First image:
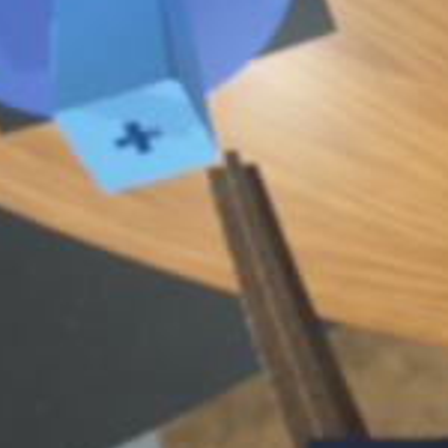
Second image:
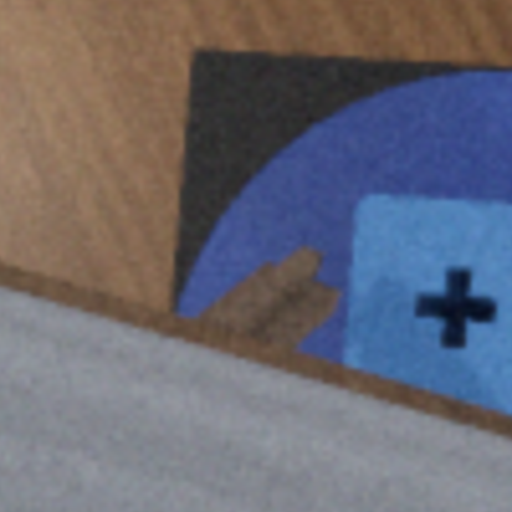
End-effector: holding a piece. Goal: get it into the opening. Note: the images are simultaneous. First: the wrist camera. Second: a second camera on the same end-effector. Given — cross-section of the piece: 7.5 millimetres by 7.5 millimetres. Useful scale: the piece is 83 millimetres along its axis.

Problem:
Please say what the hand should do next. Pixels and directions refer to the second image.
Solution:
Tilt the piece's rear end 7° to the right and 15° toward the top of the picture, pivoting on its leading end. Turn it 18° anticlockwise, as seen from its rear end. Shift the piece 13.4 mm to the right and 1.6 mm toward the bottom of the picture. Then push it straight in.
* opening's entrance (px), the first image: [138, 139]
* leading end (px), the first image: [232, 170]
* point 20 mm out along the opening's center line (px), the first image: [152, 238]
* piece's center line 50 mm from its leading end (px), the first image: [317, 410]
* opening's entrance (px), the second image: [455, 307]
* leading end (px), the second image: [300, 286]
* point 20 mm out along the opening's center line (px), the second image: [437, 297]
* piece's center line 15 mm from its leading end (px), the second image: [257, 323]
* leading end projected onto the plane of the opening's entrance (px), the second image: [318, 292]
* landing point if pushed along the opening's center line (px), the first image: [219, 116]
